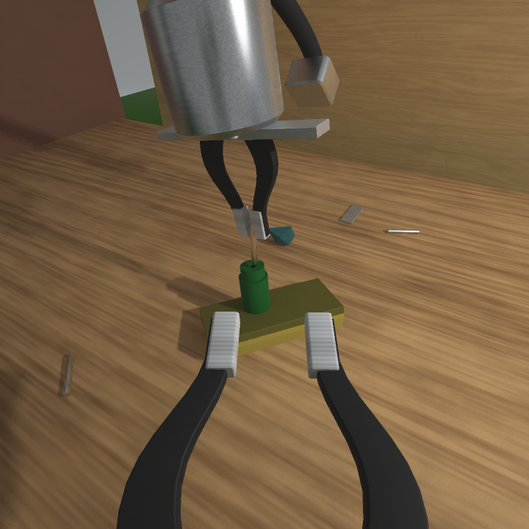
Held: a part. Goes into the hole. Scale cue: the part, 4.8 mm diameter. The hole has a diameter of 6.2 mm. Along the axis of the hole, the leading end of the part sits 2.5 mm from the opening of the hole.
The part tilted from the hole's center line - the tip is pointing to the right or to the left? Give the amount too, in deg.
left, 2°

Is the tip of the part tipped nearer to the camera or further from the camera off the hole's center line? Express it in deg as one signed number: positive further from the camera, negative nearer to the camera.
7

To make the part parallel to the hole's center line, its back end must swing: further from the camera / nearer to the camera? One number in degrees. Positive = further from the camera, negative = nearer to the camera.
7

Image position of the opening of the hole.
[252, 265]

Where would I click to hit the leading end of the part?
[254, 264]

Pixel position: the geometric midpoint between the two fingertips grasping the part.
[254, 235]

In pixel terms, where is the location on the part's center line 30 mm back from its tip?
[252, 231]

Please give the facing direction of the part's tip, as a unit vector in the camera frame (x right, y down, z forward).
[0.04, 0.81, 0.59]

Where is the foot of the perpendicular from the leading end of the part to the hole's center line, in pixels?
[251, 262]

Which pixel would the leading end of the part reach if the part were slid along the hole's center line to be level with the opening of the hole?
[255, 267]

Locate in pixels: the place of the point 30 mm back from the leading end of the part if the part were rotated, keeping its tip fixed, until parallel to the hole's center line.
[251, 229]

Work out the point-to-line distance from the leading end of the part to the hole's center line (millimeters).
4.1 mm
